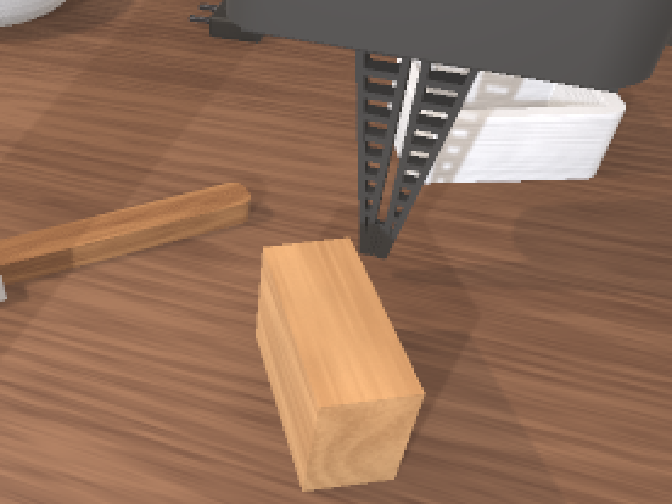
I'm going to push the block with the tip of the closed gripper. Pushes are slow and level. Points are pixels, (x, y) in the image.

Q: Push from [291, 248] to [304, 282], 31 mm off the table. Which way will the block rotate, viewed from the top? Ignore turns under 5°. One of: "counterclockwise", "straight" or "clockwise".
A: straight

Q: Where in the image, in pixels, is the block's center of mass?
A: [326, 360]

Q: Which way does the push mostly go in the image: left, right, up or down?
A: down
